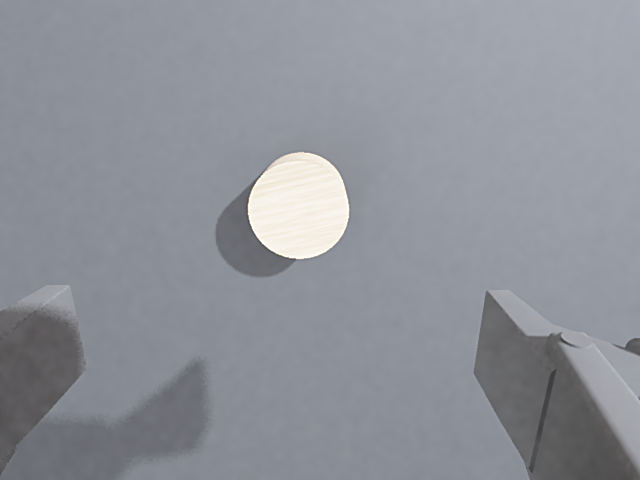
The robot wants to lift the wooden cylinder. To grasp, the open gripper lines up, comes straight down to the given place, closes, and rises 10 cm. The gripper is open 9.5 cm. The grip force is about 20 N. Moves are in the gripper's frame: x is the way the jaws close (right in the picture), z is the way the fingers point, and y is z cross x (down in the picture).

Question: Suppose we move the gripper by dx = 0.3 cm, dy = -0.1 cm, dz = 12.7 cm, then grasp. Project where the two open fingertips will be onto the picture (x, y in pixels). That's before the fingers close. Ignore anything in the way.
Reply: (218, 199) and (399, 201)

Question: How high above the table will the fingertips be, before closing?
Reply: 1.9 cm

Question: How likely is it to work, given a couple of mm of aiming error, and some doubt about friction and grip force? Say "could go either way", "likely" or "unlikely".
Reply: likely

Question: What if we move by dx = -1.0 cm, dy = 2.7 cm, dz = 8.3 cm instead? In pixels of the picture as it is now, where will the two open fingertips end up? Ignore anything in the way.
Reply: (169, 284) and (382, 286)

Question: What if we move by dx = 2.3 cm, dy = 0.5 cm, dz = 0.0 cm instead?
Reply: (177, 349) and (571, 354)

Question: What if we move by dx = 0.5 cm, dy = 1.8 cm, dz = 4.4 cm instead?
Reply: (172, 309) and (443, 312)
